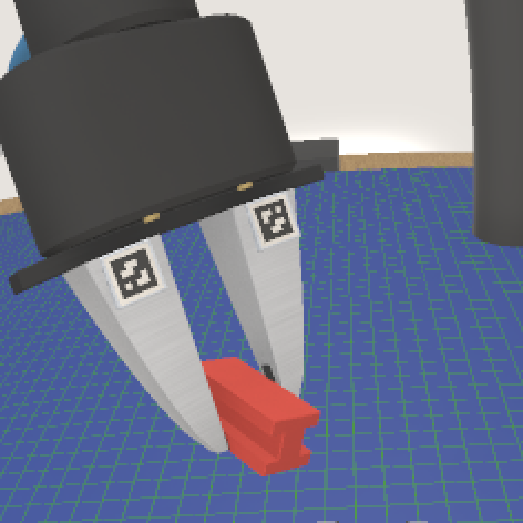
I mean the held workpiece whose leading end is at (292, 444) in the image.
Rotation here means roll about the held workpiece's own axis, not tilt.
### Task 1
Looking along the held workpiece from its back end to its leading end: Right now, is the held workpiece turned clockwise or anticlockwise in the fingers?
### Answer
anticlockwise
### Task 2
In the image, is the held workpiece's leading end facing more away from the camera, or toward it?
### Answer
toward
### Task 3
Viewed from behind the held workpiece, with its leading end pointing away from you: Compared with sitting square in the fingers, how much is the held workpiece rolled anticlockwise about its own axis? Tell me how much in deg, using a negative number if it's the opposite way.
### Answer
+19
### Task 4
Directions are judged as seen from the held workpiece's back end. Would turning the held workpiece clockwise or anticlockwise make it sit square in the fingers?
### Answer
clockwise
